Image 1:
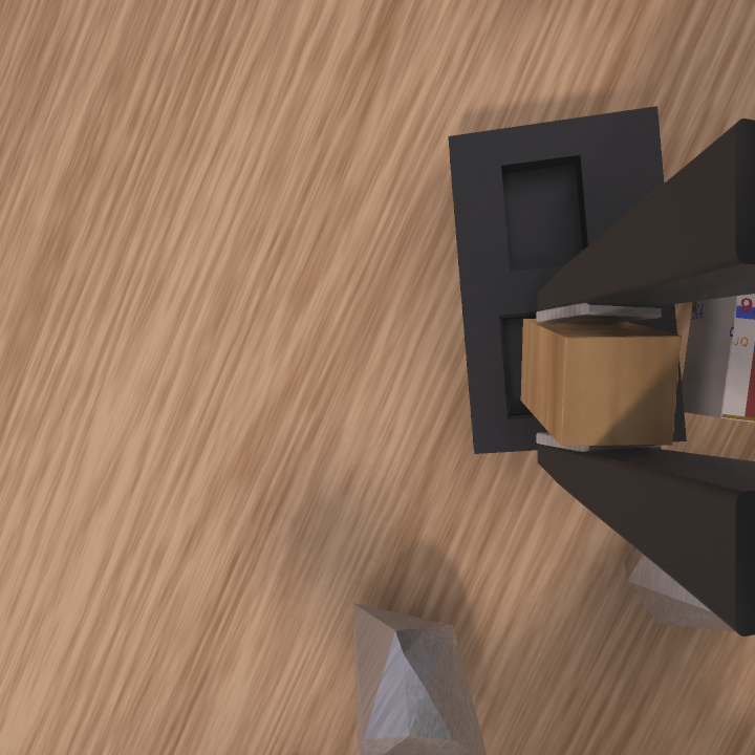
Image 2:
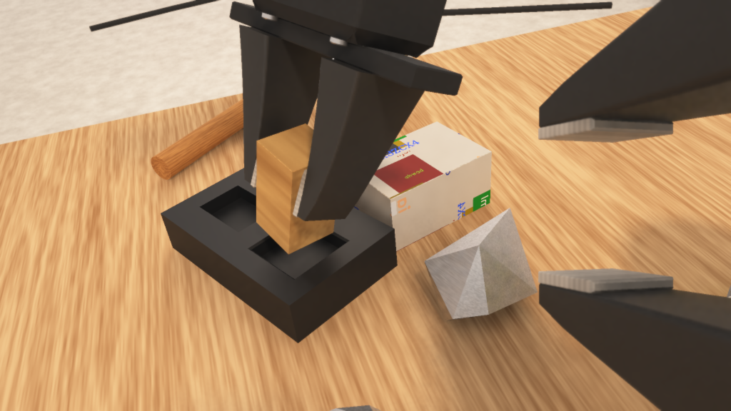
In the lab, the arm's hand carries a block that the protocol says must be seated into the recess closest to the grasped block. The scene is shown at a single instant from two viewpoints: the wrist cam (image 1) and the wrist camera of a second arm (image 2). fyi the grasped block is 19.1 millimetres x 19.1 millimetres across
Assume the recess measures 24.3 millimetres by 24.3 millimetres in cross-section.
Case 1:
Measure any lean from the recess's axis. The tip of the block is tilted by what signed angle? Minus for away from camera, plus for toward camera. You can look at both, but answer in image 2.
-7°
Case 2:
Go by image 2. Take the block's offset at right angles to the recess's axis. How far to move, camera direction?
0.6 mm toward the camera.
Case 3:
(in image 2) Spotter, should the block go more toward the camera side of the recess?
Yes
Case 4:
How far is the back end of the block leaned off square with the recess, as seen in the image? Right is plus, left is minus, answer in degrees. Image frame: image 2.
11°
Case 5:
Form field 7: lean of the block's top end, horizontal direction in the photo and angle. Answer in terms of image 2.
Right, 11°
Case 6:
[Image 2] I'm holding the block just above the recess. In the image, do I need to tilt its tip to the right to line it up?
Yes
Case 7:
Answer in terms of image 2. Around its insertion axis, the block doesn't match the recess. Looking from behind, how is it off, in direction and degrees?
Clockwise by 5°
